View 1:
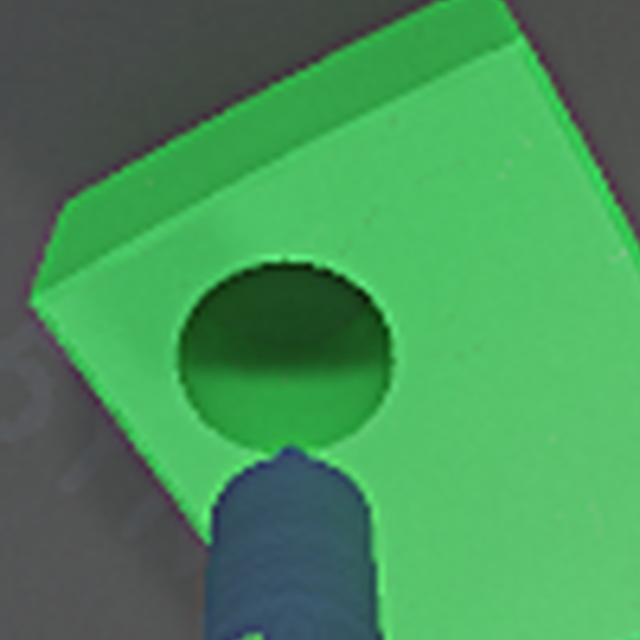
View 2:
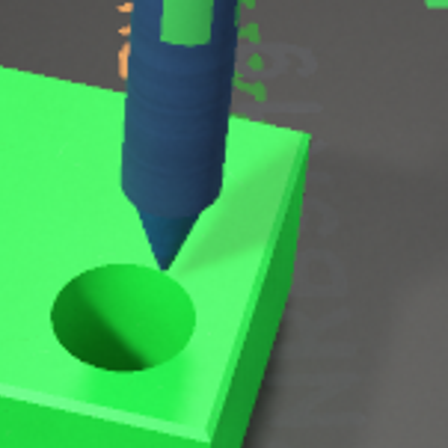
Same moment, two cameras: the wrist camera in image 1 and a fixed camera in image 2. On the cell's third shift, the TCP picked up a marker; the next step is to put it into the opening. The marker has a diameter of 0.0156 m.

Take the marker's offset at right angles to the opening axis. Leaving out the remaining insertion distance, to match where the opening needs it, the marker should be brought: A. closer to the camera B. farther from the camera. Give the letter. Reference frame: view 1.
A
